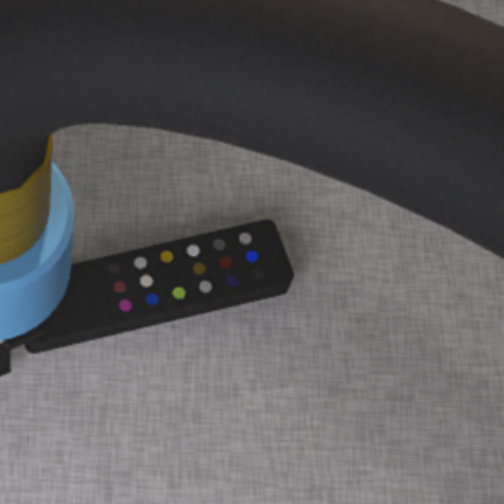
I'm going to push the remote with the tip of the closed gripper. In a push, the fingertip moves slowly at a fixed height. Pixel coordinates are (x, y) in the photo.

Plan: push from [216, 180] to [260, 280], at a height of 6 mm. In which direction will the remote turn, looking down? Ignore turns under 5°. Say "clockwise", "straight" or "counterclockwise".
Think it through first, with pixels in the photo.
In the photo, it goes mostly down.
The center of mass is at [151, 285].
The push's line passes right of the center of mass.
Pushing down, right of the center of mass, turns it clockwise.
Answer: clockwise
